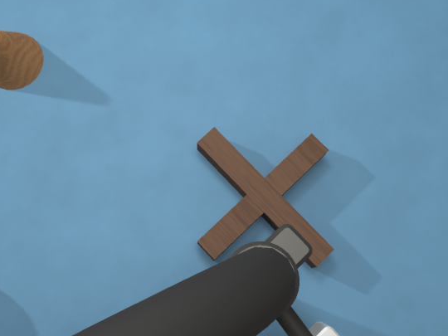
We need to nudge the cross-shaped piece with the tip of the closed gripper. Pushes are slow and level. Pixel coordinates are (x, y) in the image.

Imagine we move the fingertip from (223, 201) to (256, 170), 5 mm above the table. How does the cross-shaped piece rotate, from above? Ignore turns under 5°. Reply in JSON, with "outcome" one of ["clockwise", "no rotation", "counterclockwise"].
{"outcome": "clockwise"}
